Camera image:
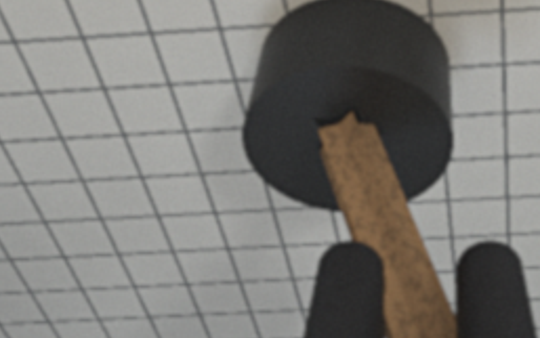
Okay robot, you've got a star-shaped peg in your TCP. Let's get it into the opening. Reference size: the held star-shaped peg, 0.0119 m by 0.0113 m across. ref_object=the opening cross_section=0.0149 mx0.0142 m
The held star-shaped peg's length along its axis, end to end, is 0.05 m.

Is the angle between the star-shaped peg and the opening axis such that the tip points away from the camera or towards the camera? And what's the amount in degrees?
Towards, 3°
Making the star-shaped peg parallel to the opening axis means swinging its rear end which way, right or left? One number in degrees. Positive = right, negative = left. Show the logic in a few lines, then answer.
Tip at [343, 133]
30 mm back along its center line: [393, 262]
If it were straight, that would be at [330, 263]
The difference has a component of 63.7 px right
At about 5.84 px/mm, that's 63.7 / 5.84 = 10.9 mm
Its rear end leans asin(10.9 / 30) = 21° that way, so its tip points left
Answer: -21
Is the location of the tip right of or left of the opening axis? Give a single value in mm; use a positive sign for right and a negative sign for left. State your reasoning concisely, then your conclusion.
Tip at [343, 133], opening at [346, 132]
Gap along the axis ≈ 2.2 mm
Pushed straight in, it lands at [344, 125]
Its miss has a component of 2.4 px left
Scale that way ≈ 4.96 px/mm
Offset = 2.4 / 4.96 = 0.5 mm
Answer: -0.5
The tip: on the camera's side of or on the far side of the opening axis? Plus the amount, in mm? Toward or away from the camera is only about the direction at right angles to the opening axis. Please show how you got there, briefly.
Tip at [343, 133], opening at [346, 132]
Gap along the axis ≈ 2.2 mm
Pushed straight in, it lands at [344, 125]
Its miss has a component of 7.7 px towards the camera
Scale that way ≈ 3.47 px/mm
Offset = 7.7 / 3.47 = 2.2 mm
Answer: Camera's side, 2.2 mm
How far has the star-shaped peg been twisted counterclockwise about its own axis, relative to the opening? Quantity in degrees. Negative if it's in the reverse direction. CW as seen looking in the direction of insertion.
-3
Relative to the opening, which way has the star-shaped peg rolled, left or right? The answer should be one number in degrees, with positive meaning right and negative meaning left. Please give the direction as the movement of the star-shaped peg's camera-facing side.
3
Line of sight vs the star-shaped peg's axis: 53°
